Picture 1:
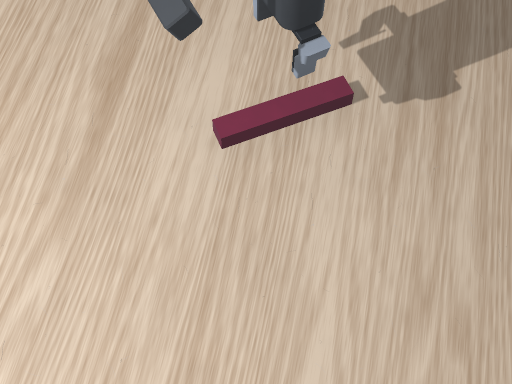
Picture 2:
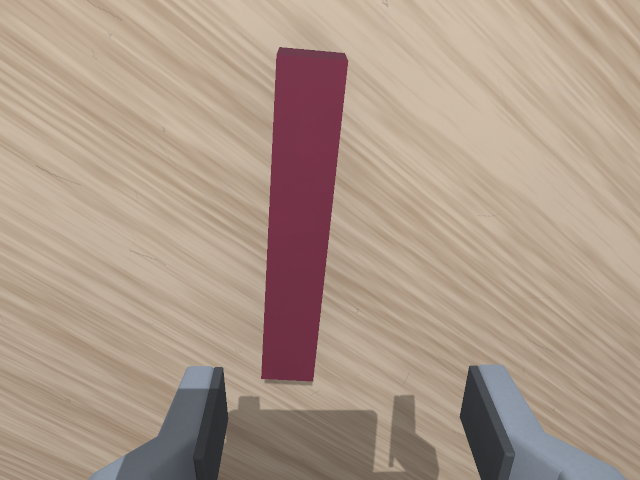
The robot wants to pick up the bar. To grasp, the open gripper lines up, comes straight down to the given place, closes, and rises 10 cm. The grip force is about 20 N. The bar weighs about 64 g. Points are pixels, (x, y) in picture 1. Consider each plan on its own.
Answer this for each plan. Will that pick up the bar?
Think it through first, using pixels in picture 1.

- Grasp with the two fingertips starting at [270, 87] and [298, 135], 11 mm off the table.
Way in: clear.
The fingers overlap it by 9 mm from their tips.
Width at the pads: 24 mm
Once gripped, the pads press on it head-on.
Weight: about 64 g
Center of mass: [283, 111], 1 mm horizontally from the middle of where it's gripped
The pads can hold that.
Answer: Yes.

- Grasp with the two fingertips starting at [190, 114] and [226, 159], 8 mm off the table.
Way in: clear.
The fingers overlap it by 12 mm from their tips.
They meet a corner or a slope.
That's too steep for friction to hold.
Answer: No.

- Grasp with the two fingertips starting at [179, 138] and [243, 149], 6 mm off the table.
Way in: clear.
The fingers overlap it by 14 mm from their tips.
They only catch its edge, so the first finger pushes it aside.
Answer: No.
